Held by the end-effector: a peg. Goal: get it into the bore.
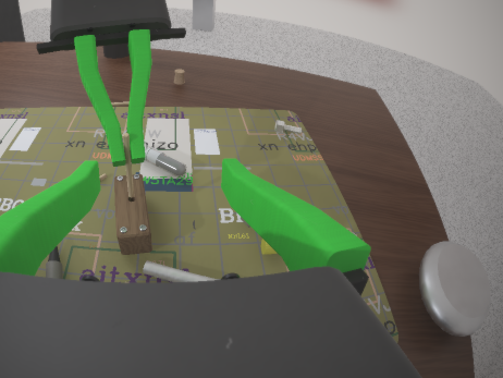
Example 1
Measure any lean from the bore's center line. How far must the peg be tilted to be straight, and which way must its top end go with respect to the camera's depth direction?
4 degrees, top end toward the camera
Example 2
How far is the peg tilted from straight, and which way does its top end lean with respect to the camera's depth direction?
4 degrees, top end away from the camera
